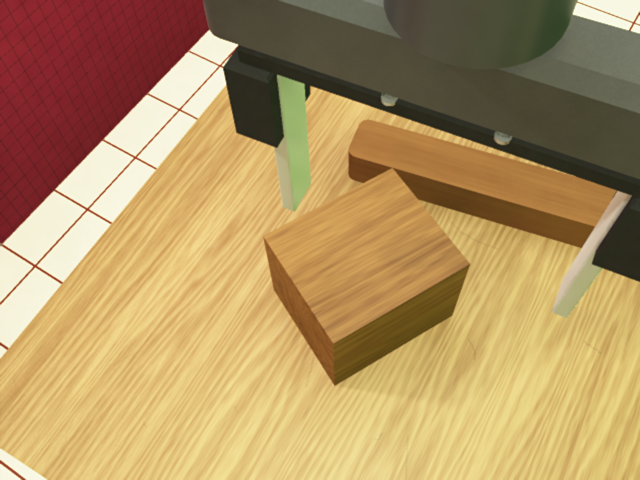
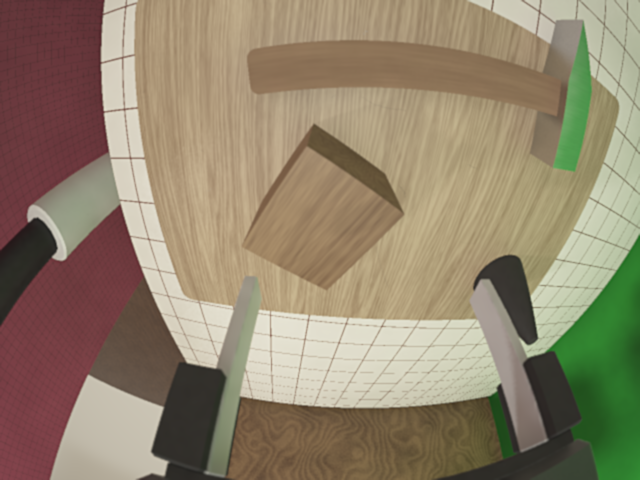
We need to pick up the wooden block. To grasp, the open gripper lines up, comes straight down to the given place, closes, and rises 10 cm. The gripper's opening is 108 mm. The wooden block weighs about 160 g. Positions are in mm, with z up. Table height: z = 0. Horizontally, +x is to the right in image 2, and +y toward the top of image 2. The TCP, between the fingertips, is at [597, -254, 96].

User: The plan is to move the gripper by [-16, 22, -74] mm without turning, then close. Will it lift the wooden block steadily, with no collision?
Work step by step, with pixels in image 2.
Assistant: Open fingertips: [256, 180] and [418, 186]
Their height above the table: 22 mm
Way in: clear.
The fingers overlap it by 37 mm from their tips.
Width at the pads: 79 mm
Once gripped, the pads press on it about 15° from head-on.
Weight: about 160 g
Center of mass: [320, 205], 17 mm horizontally from the middle of where it's gripped
The pads can hold that.
Answer: Yes.
